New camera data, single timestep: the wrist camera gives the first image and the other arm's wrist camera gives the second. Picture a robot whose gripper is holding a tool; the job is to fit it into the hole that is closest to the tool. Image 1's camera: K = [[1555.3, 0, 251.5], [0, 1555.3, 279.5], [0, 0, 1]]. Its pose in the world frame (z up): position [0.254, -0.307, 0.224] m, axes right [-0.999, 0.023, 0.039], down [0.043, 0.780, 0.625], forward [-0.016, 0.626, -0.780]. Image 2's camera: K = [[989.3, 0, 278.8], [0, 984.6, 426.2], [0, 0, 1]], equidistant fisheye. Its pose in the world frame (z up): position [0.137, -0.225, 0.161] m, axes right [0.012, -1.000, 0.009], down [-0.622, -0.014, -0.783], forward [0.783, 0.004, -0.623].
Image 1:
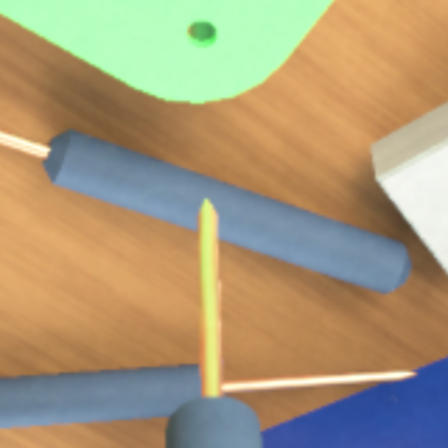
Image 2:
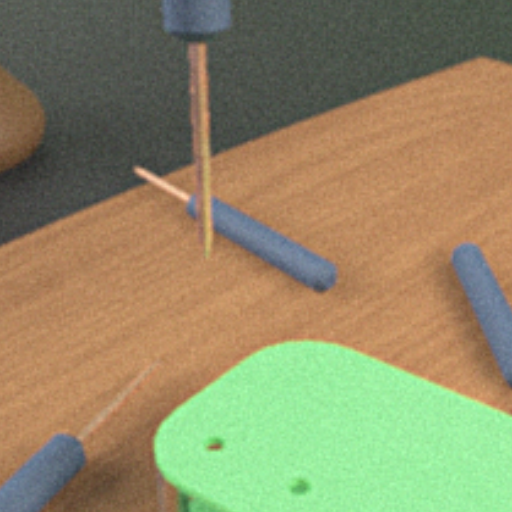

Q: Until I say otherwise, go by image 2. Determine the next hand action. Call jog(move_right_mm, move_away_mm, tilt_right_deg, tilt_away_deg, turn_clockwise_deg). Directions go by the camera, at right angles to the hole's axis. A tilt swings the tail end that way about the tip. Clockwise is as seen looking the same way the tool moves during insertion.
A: jog(0.2, 0.0, 0, 0, 0)
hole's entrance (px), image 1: (201, 34)
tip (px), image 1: (206, 199)
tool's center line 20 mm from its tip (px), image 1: (210, 328)
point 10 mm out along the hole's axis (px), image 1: (203, 78)
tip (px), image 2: (205, 258)
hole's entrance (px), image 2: (214, 444)
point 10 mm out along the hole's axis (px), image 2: (212, 392)
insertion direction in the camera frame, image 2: [-0.01, 0.78, 0.62]
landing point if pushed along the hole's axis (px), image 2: (213, 444)
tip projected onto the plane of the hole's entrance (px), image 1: (202, 35)
